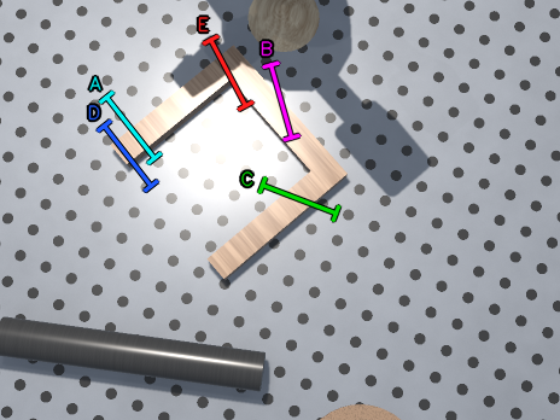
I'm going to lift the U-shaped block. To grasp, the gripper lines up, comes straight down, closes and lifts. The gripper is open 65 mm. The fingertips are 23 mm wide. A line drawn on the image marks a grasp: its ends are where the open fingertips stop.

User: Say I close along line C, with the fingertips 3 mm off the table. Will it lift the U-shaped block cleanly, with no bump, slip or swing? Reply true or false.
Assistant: true
